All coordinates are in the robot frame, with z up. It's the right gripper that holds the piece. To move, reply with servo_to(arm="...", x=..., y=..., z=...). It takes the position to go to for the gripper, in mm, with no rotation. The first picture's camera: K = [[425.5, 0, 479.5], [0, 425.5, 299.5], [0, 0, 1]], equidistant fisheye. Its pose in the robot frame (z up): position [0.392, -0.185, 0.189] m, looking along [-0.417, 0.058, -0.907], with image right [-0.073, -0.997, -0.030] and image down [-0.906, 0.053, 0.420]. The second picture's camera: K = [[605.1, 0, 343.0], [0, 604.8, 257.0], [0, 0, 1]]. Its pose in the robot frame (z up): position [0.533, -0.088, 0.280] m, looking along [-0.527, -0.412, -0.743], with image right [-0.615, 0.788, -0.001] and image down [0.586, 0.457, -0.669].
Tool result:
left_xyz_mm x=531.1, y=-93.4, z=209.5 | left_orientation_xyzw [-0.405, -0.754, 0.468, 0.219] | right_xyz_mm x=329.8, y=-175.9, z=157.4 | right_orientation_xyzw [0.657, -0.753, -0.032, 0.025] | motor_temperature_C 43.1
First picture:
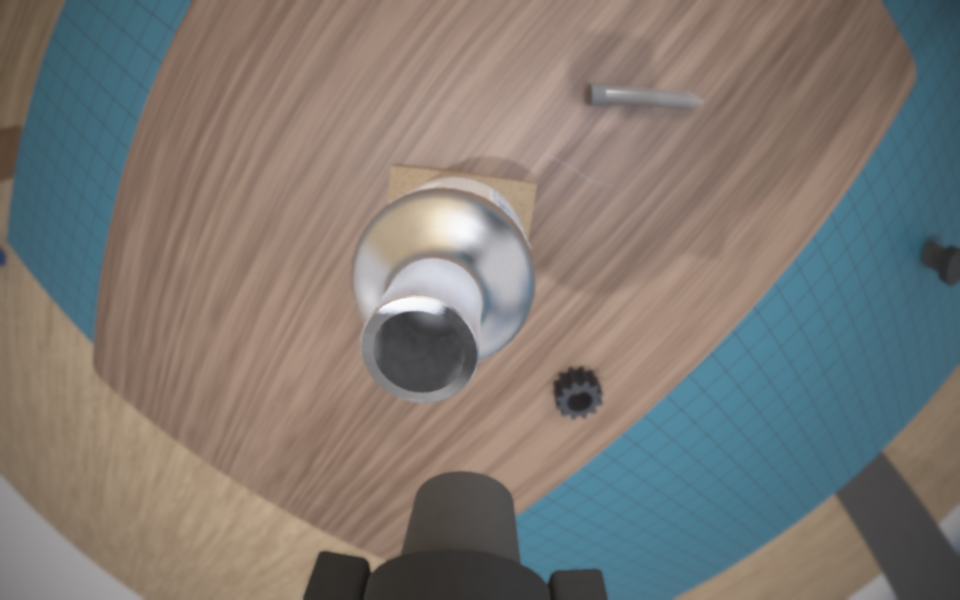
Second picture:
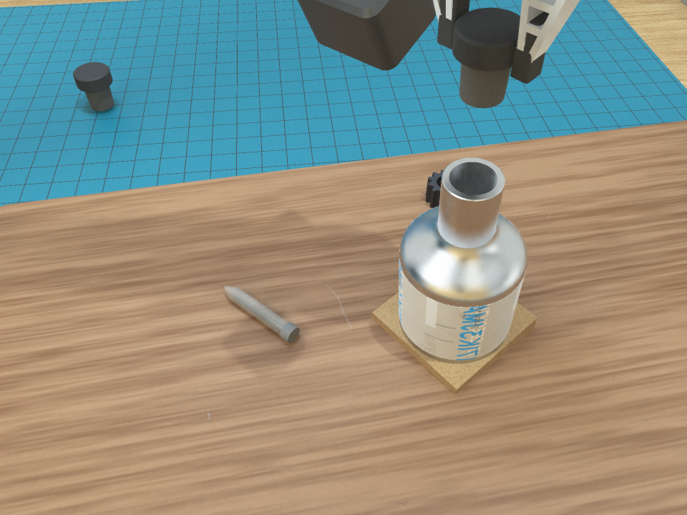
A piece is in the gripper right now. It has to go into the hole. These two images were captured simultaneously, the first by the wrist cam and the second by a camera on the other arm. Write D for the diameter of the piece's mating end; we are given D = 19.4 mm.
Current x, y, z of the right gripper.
x=329.8, y=-175.9, z=157.4
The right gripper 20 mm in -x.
servo_to(arm="right", x=309.8, y=-175.9, z=157.4)
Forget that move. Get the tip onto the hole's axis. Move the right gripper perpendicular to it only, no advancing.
servo_to(arm="right", x=347.9, y=-166.1, z=156.1)
